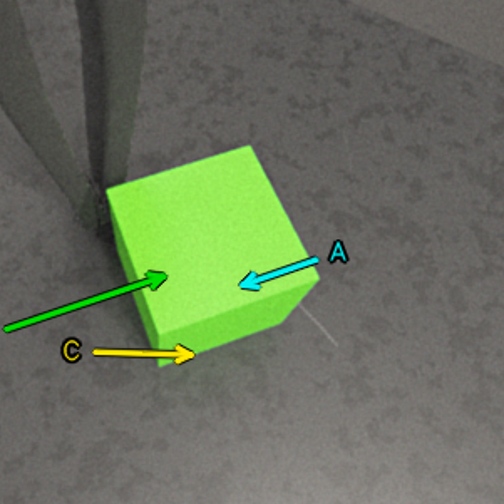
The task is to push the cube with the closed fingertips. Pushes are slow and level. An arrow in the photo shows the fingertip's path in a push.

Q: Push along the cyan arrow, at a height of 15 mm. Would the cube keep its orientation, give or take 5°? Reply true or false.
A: false

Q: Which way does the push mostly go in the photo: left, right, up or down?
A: left
